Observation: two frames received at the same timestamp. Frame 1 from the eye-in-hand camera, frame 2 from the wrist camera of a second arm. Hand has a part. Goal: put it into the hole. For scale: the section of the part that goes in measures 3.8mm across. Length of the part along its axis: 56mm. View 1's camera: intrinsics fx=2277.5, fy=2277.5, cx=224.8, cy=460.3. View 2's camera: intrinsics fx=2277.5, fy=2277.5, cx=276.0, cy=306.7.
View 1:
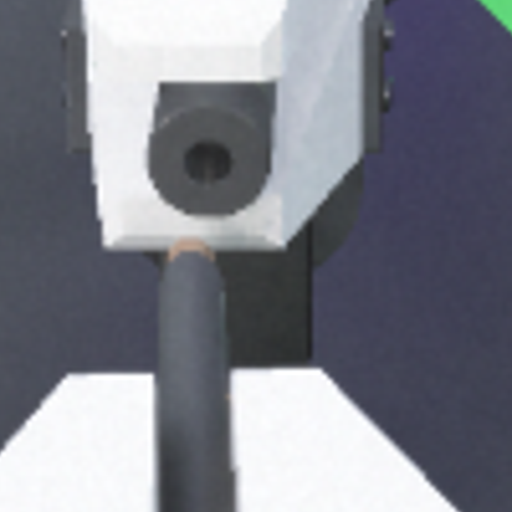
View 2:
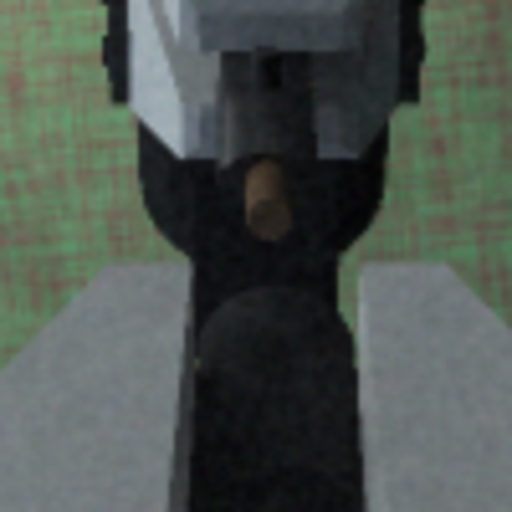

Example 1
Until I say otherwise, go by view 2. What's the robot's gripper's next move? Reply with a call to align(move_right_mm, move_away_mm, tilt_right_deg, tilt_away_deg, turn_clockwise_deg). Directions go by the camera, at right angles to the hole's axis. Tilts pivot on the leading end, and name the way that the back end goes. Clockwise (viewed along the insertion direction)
align(0.6, 0.4, 1, -4, 0)
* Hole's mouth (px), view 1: (208, 162)
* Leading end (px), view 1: (190, 257)
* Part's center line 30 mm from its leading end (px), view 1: (194, 430)
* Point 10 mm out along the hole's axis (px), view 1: (202, 208)
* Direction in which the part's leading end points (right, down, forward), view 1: [-0.03, -0.50, 0.87]
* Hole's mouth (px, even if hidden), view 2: (276, 353)
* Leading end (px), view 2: (269, 219)
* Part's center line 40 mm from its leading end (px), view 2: (264, 62)
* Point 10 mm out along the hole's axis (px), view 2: (276, 288)
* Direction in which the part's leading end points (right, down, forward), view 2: [0.01, 0.42, -0.91]
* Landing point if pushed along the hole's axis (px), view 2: (268, 348)
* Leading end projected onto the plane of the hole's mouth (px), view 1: (203, 157)
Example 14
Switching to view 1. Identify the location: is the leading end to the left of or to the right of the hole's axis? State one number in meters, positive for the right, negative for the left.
-0.0005
